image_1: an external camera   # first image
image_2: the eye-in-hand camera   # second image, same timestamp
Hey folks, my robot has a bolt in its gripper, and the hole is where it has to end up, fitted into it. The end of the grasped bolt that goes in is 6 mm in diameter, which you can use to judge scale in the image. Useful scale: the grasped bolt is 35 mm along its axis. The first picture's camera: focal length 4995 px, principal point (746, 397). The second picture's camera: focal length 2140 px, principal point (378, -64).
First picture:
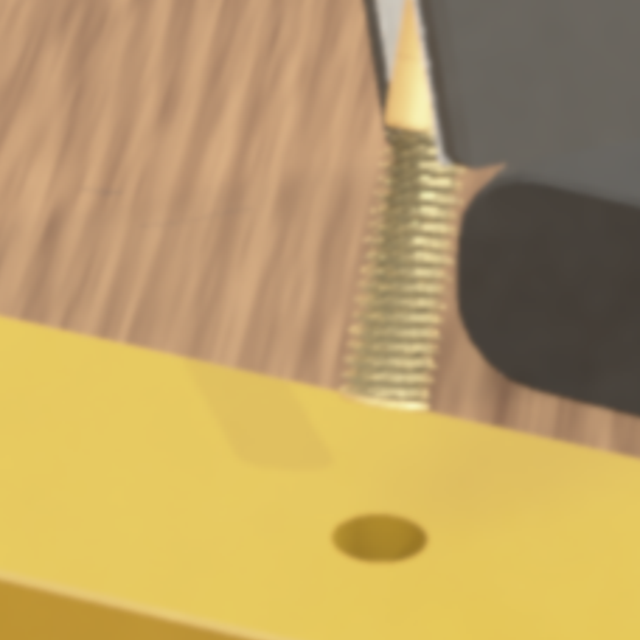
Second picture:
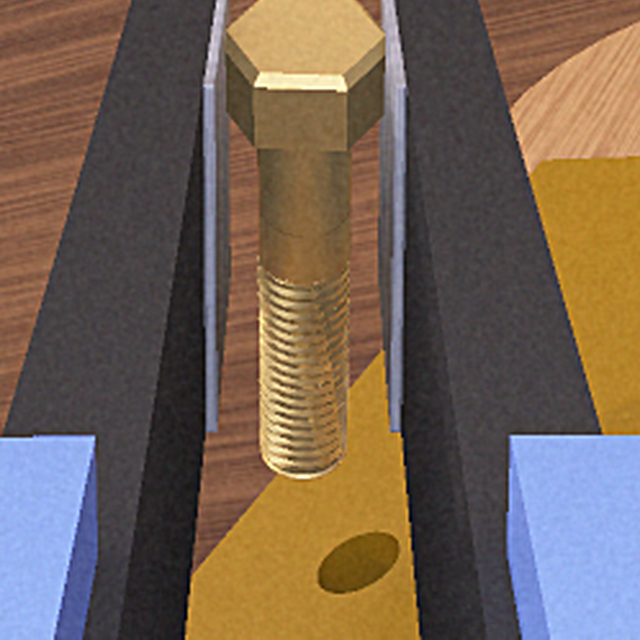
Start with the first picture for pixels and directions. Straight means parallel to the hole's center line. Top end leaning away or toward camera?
away

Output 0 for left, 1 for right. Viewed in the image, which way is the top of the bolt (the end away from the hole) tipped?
1
